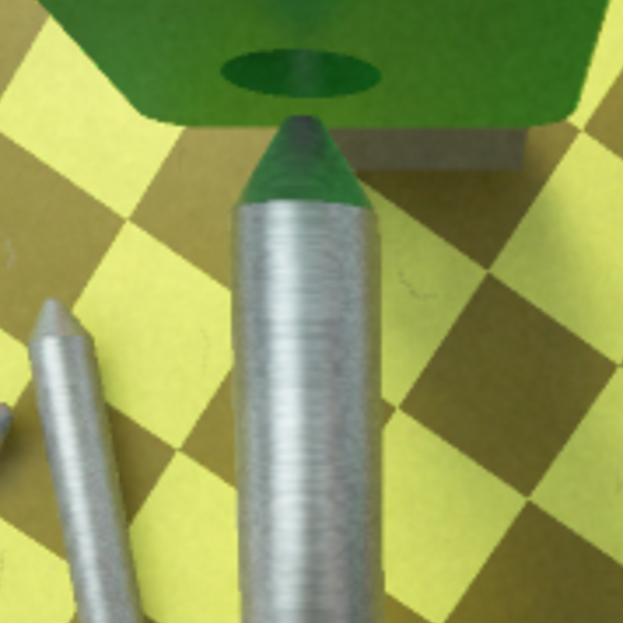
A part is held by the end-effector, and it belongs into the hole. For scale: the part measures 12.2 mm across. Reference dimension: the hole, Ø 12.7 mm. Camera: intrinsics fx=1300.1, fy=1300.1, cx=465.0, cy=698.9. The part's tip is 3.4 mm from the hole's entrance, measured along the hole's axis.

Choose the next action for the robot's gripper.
It's lined up and straight, so slide it straight in.
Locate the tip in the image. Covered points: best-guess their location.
(302, 120)
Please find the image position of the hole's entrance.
(301, 75)
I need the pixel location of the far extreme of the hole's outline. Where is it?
(302, 97)
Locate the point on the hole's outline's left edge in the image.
(221, 72)
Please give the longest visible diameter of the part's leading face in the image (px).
38 px
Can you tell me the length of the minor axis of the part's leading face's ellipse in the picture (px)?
10 px
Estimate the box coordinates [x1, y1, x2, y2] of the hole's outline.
[221, 49, 381, 97]
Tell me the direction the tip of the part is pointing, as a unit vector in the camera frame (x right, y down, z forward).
[0.00, -0.99, -0.17]
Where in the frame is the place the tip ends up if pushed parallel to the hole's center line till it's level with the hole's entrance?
(301, 75)
